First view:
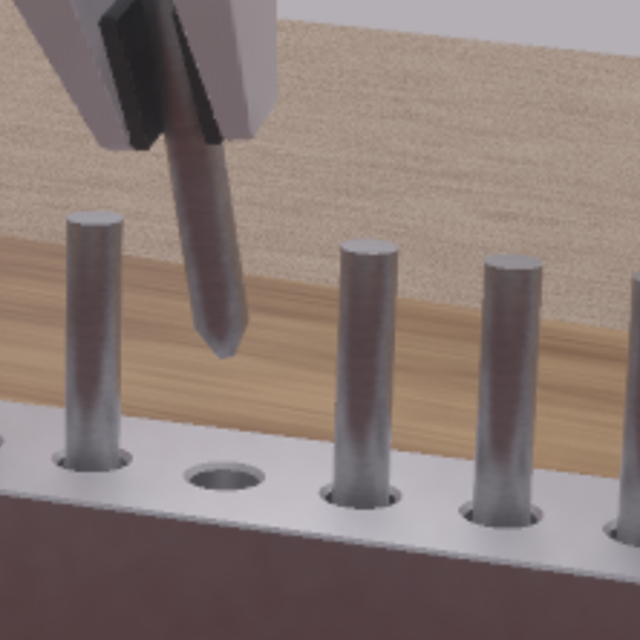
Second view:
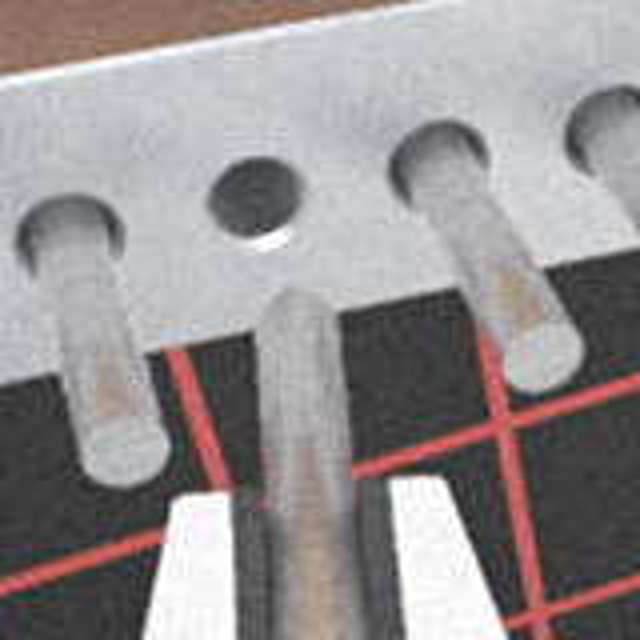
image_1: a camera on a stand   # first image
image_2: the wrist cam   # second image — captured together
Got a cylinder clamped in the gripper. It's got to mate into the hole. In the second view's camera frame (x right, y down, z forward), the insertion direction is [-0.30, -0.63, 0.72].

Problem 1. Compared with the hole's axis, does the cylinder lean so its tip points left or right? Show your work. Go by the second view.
Tip at (294, 296)
30 mm back along its center line: (316, 568)
If it were straight, that would be at (399, 554)
The difference has a component of 82.1 px left
At about 15.5 px/mm, that's 82.1 / 15.5 = 5.3 mm
Its tail end leans asin(5.3 / 30) = 10° that way, so its tip points right
Answer: Right
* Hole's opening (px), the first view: (224, 475)
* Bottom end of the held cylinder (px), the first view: (226, 356)
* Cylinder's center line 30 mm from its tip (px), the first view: (184, 79)
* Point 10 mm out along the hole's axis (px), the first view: (226, 387)
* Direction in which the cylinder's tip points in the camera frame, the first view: [0.14, 0.98, 0.16]
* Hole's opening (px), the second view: (257, 203)
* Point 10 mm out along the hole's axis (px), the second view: (285, 271)
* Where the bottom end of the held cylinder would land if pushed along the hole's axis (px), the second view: (257, 203)
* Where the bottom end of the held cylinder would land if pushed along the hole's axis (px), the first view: (223, 475)
